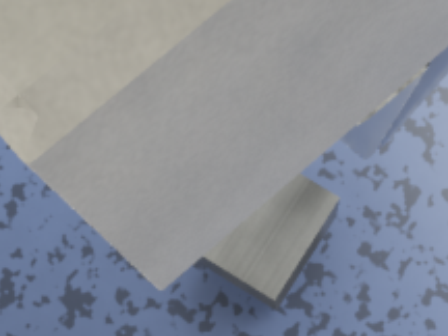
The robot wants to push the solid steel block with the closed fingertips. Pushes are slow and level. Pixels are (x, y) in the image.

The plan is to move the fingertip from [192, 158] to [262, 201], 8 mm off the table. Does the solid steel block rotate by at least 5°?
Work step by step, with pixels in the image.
In the image, it goes mostly right.
The center of mass is at [270, 233].
The push's line passes above the center of mass.
Pushing right, above the center of mass, turns it clockwise.
Answer: Yes
